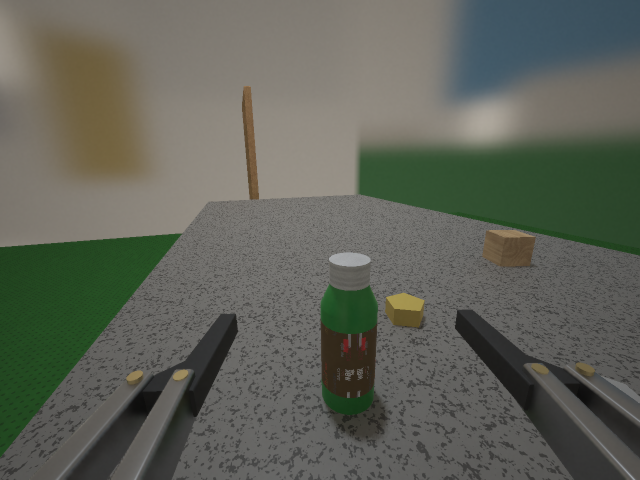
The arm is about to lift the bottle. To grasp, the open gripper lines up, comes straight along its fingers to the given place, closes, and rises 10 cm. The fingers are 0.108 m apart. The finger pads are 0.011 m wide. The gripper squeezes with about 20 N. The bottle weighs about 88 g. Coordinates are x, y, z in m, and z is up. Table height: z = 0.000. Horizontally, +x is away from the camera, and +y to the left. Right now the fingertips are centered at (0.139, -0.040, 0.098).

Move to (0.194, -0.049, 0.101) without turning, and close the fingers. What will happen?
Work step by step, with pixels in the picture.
Open fingertips: (273, 274) and (430, 272)
Their height above the table: 0.101 m
Way in: clear.
The fingers overlap it by 0.013 m from their tips.
Width at the pads: 0.027 m
Once gripped, the pads press on it about 5° from head-on.
Weight: about 88 g
Center of mass: (348, 337)
The pads can hold that.
Answer: It's held firmly, and lifts cleanly.

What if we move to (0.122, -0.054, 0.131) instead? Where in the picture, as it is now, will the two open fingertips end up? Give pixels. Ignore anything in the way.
(251, 274) and (522, 270)

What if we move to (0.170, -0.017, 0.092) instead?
(214, 304) and (391, 301)

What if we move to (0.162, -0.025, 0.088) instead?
(225, 315) and (409, 312)

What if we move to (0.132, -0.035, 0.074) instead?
(227, 374) and (447, 370)
